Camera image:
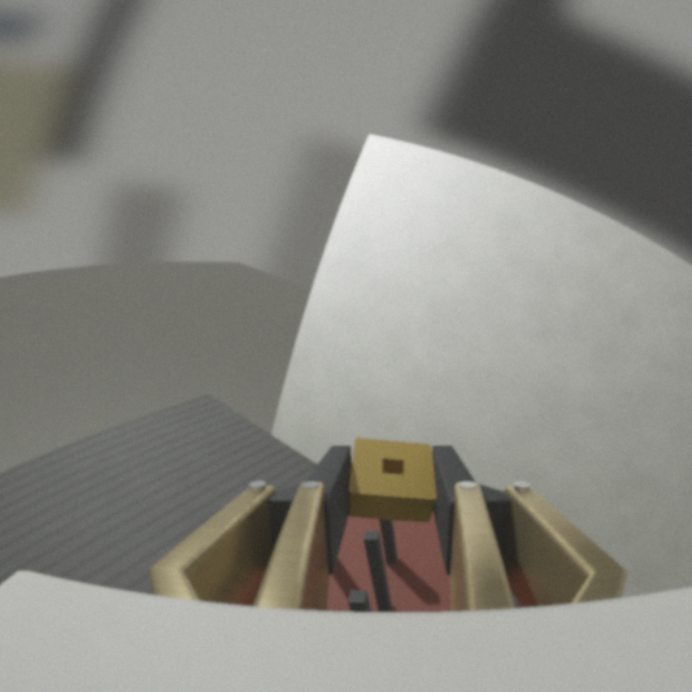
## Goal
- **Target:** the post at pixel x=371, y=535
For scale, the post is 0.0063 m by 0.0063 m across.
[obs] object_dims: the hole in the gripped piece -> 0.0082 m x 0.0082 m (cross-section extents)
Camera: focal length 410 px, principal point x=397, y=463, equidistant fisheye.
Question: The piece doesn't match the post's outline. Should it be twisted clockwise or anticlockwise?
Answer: clockwise

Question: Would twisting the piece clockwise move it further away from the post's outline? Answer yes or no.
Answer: No

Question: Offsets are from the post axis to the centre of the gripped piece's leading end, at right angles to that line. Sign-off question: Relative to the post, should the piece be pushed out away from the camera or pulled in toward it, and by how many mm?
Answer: Out away from the camera, 11 mm

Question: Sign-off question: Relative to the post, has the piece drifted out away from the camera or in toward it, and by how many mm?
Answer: In toward the camera, 11 mm

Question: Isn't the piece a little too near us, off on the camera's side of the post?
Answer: Yes

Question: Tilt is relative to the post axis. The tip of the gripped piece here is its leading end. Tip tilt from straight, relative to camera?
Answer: 14° away from the camera.

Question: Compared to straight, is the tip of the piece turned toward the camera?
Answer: No

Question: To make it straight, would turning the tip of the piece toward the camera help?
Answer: Yes

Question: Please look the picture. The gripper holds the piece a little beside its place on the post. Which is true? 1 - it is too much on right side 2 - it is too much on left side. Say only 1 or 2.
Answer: 1

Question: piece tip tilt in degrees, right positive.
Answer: -11

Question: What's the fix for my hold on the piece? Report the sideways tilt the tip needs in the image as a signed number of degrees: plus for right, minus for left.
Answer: 11°
